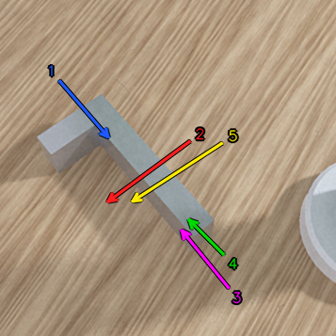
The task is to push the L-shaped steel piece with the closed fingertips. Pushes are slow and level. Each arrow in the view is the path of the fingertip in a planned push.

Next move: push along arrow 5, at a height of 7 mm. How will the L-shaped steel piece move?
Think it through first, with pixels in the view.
The push goes from [221, 143] to [132, 201].
In the view, it goes mostly left.
The center of mass is at [127, 163]. Projected to the push's height, it's at [128, 168].
The push's line passes below the center of mass.
Pushing left, below the center of mass, turns it clockwise.
Answer: It slides, and turns clockwise by about 35° (seen from above).
